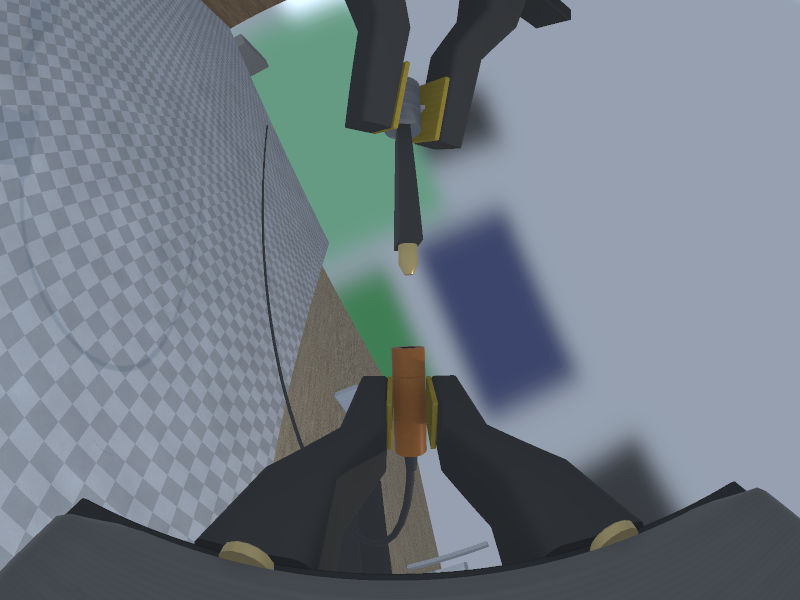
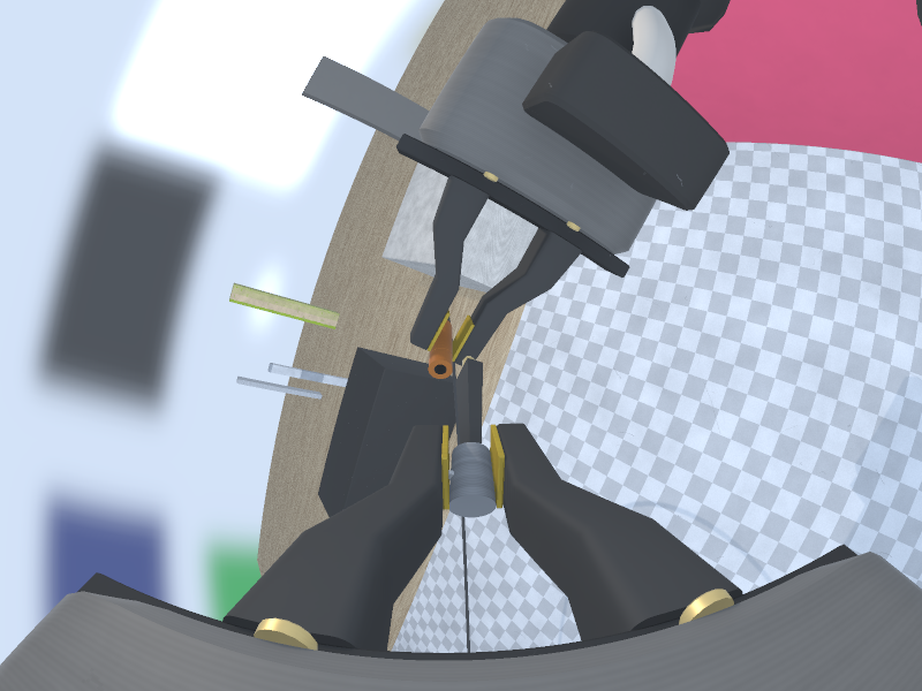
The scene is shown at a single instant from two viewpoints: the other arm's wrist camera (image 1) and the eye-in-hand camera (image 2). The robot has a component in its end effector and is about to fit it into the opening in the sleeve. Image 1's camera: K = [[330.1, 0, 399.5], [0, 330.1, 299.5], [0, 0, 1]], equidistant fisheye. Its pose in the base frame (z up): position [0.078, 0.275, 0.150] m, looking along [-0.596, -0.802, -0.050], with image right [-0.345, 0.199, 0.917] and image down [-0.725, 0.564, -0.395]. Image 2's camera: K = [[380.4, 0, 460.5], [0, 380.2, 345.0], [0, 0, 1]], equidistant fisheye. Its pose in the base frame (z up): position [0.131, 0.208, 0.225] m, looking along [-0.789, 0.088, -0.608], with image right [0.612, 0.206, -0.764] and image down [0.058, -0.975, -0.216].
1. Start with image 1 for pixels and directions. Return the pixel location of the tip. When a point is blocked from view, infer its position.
(408, 274)

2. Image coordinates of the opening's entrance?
(407, 347)

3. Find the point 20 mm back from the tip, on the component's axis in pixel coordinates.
(405, 189)

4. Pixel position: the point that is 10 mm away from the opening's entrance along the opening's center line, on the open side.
(406, 311)

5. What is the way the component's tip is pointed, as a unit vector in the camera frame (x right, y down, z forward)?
[0.03, 0.99, -0.11]

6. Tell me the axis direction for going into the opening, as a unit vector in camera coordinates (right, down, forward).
[0.03, 1.00, -0.06]

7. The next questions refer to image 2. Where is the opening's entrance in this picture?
(440, 369)

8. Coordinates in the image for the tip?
(468, 358)

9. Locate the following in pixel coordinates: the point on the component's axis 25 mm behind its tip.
(470, 417)

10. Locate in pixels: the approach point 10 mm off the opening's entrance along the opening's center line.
(439, 386)

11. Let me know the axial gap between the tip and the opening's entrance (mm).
17

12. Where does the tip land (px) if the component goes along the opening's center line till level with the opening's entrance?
(466, 329)

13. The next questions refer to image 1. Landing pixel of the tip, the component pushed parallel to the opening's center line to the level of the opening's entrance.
(411, 355)

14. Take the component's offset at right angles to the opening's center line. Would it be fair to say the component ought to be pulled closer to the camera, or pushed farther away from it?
pushed

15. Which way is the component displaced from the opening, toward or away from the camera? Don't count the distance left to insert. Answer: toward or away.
toward

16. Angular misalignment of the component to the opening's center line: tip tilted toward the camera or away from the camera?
toward

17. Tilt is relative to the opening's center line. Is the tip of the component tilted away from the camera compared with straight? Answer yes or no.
no

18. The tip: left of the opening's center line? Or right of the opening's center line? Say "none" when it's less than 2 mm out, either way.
none

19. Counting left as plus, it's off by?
-1 mm

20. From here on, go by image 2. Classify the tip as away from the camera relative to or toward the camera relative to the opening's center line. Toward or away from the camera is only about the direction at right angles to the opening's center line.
toward

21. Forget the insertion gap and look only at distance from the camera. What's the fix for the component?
Move it away from the camera.
